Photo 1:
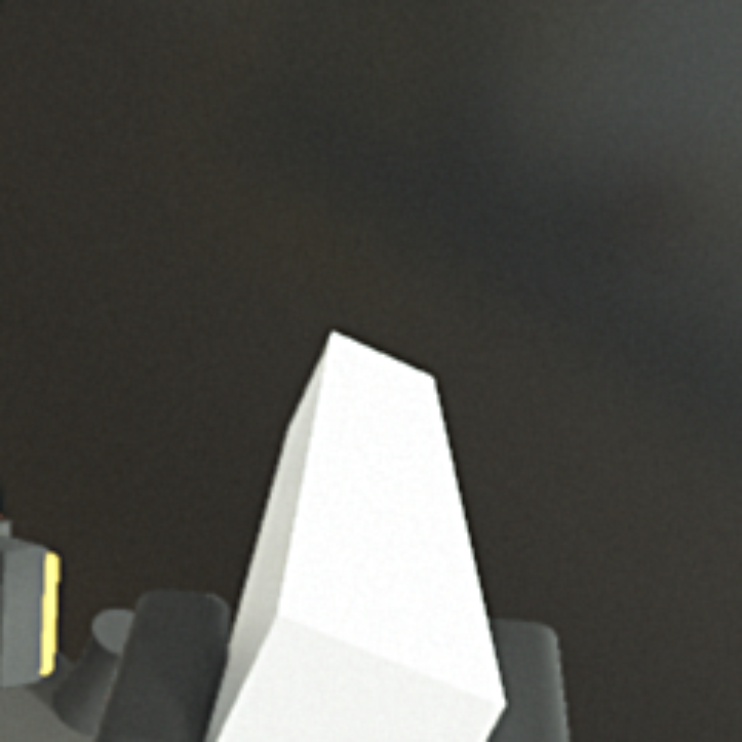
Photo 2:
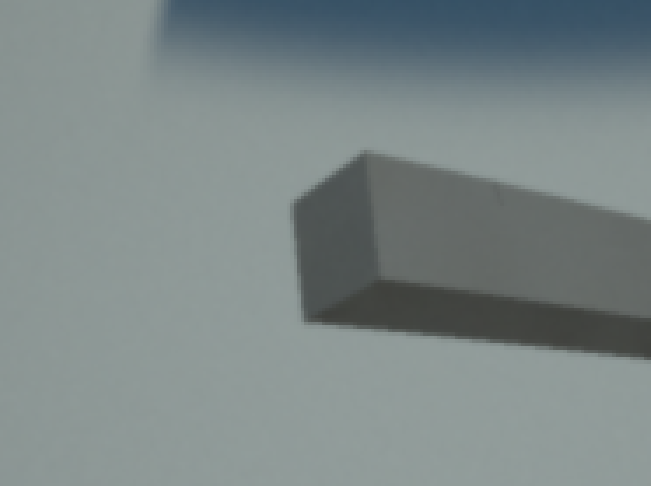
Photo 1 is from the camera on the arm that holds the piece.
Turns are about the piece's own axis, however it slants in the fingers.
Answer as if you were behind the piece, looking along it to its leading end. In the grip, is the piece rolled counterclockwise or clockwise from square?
Clockwise
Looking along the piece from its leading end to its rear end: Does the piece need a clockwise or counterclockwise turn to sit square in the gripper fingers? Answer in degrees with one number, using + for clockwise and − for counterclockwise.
19.4
